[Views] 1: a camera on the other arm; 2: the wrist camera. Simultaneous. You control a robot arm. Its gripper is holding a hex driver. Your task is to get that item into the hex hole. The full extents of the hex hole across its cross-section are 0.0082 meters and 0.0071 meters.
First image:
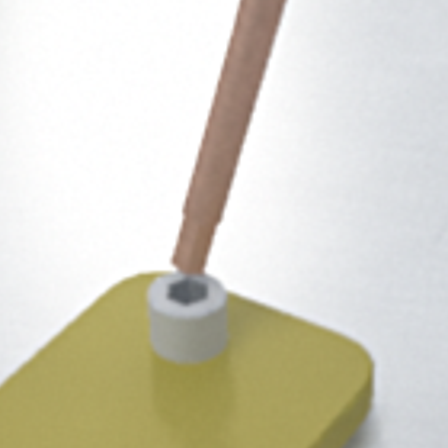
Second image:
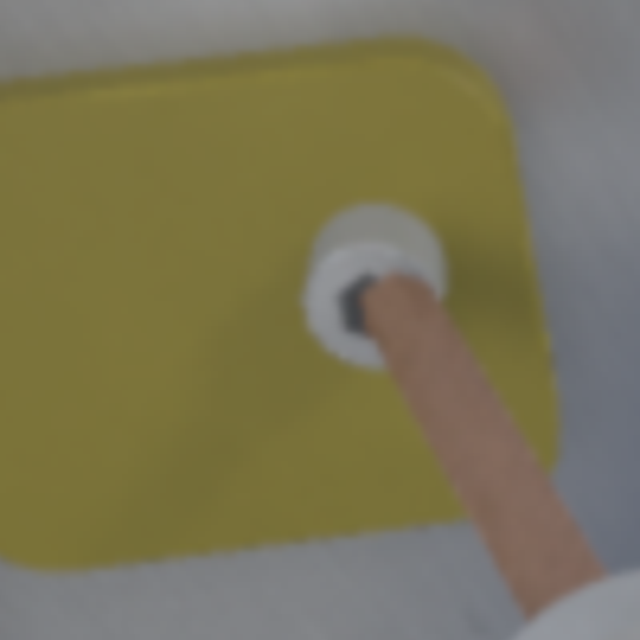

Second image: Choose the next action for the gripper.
Tilt the hex driver's back end 19° left and 3° toward the camera, pivoting on its leading end. Twist it 4° counterclockwise, as seen from its back end. Shift the hex driver 2 mm left and 3 mm away from the camera. Then push it straight in.
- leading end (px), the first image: [187, 266]
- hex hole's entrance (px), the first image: [187, 291]
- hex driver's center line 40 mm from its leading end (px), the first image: [246, 56]
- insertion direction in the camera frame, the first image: [-0.01, 0.75, 0.66]
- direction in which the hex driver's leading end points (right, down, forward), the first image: [-0.28, 0.83, 0.48]
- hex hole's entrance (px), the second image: [373, 308]
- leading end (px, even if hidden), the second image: [395, 302]
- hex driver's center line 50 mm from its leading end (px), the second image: [566, 597]
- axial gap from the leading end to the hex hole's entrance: 3 mm
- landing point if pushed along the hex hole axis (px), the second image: [396, 289]
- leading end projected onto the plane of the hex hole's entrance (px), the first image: [187, 280]
